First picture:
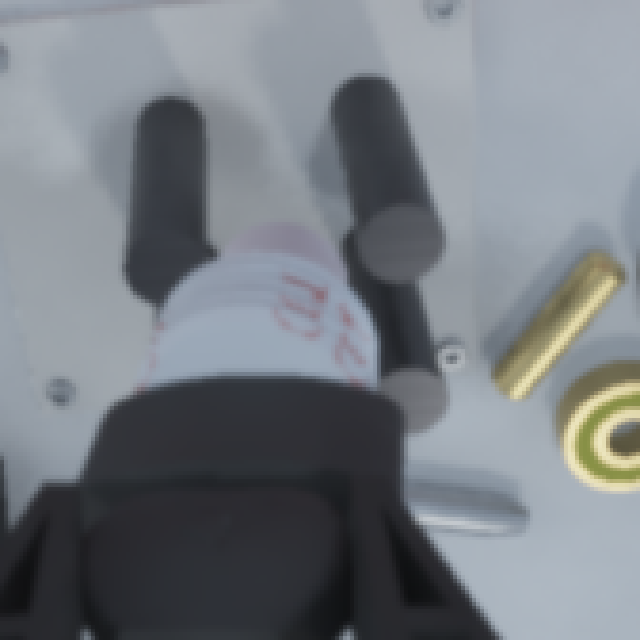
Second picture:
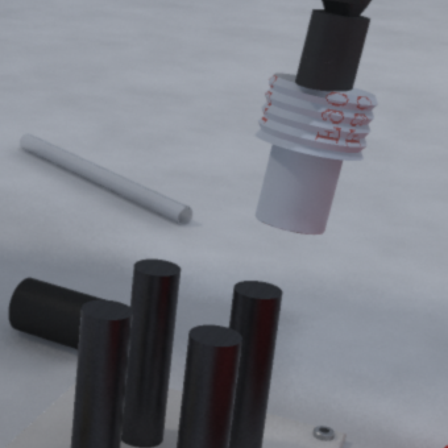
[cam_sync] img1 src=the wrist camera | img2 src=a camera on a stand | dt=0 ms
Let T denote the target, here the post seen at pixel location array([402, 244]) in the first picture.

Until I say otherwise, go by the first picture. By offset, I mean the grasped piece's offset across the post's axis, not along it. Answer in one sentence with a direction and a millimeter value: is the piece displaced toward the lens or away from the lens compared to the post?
It is displaced 12 mm toward the lens.
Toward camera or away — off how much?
12 mm toward the camera.
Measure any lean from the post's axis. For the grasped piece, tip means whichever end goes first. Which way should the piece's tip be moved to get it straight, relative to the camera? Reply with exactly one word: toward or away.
toward
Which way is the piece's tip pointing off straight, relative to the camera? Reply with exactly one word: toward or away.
away
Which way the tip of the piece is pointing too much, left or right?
It points too much to the right.
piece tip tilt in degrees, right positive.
7
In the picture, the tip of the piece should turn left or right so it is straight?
left
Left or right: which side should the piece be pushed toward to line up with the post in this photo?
right
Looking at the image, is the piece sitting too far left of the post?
Yes
